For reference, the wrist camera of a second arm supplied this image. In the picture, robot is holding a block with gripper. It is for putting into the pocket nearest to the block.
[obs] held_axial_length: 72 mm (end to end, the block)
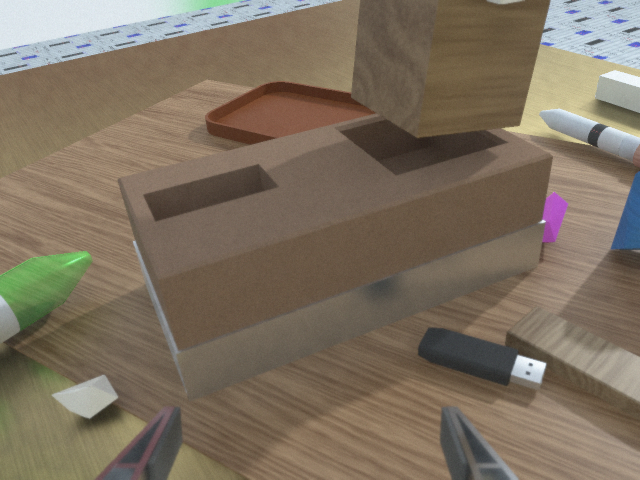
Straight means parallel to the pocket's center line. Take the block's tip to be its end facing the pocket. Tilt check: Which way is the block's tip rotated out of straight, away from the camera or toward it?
The tip is rotated 5° toward the camera.
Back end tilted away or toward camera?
away
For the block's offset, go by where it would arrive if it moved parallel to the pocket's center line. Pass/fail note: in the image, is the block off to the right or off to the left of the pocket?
Off to the right
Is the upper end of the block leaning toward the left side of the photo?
No
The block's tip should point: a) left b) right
b
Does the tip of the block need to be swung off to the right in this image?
Yes.
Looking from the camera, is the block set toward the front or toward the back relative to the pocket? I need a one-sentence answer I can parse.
It is set toward the front.
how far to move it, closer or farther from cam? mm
farther, 4.0 mm
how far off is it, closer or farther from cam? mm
closer, 4.0 mm
